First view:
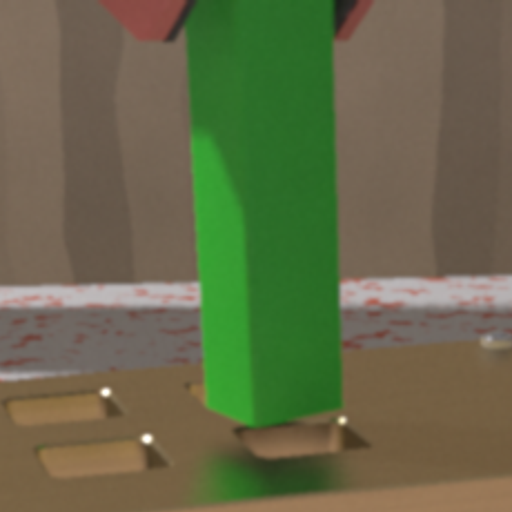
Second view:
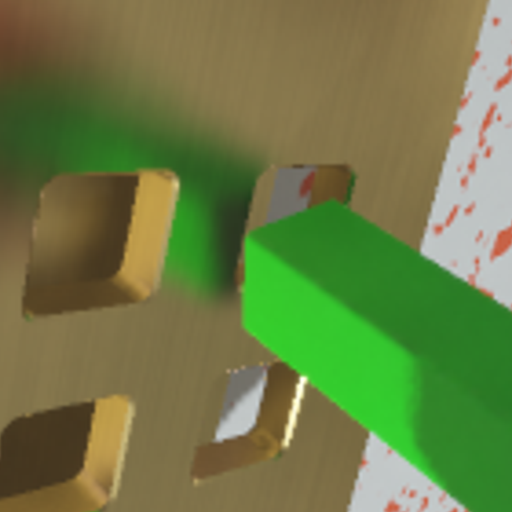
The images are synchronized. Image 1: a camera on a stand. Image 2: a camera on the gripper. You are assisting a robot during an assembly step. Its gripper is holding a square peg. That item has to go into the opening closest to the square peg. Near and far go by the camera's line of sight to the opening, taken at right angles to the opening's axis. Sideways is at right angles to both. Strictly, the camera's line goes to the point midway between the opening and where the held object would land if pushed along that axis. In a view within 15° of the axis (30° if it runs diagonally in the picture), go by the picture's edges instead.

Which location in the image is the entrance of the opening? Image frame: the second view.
(297, 227)
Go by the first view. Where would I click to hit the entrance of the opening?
(303, 436)
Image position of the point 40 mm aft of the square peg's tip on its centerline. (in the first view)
(261, 94)
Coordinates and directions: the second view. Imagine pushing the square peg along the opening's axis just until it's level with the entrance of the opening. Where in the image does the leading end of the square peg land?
(272, 252)
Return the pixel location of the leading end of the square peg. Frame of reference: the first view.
(274, 407)
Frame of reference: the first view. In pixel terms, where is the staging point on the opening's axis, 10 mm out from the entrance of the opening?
(302, 362)
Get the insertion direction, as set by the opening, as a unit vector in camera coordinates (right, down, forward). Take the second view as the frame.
[-0.67, -0.35, 0.66]
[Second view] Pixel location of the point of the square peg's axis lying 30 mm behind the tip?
(476, 396)
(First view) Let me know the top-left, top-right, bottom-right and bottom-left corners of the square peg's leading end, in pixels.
(203, 405), (291, 387), (347, 408), (255, 428)
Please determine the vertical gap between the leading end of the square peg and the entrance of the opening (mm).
4 mm
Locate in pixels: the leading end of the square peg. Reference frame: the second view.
(291, 264)
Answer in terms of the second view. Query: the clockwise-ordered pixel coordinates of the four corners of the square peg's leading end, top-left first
(245, 232), (338, 196), (331, 292), (242, 332)
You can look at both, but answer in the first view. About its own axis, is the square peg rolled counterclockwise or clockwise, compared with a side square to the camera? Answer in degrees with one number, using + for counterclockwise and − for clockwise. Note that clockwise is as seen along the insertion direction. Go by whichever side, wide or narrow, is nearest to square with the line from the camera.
30
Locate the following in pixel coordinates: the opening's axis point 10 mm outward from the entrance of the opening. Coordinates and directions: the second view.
(350, 260)
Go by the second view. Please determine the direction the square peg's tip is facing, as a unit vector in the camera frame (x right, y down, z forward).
[-0.67, -0.39, 0.64]
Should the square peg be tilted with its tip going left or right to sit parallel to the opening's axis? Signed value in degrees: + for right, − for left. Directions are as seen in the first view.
-2
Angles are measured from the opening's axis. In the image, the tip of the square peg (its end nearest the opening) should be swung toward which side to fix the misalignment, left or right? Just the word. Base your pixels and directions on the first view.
left
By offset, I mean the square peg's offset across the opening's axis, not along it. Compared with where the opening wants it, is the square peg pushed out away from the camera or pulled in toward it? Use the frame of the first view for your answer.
Pushed out
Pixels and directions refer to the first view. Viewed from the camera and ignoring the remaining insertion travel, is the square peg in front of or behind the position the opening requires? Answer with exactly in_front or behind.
behind
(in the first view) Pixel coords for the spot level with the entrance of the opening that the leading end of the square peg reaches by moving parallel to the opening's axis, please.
(274, 433)
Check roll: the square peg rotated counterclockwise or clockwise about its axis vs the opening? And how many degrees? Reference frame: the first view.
counterclockwise, 15°
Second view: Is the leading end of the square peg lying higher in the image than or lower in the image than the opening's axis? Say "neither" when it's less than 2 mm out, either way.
lower
